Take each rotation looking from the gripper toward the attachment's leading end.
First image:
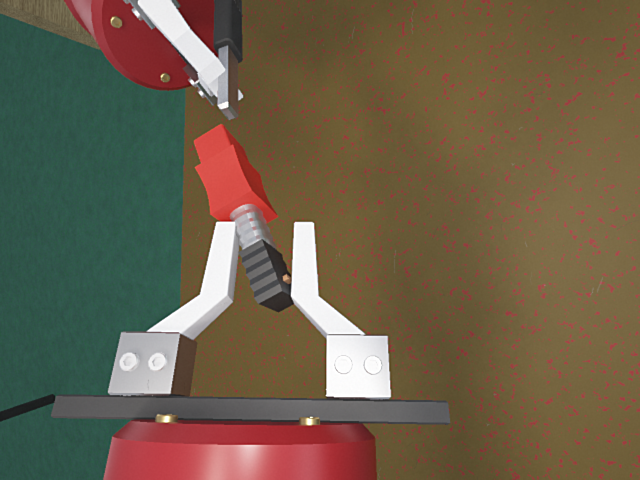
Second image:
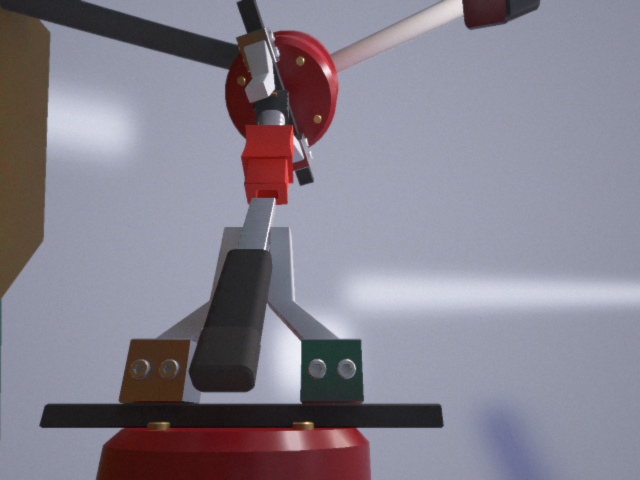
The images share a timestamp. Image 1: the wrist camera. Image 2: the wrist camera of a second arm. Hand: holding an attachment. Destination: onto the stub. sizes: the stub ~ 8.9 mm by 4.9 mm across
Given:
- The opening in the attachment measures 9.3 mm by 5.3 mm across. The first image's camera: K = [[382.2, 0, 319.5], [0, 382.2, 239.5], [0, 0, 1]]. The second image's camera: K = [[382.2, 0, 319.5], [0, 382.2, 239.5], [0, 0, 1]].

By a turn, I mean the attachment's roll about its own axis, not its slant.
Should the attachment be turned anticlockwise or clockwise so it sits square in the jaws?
Clockwise
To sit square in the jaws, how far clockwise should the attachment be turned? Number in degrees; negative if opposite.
+19
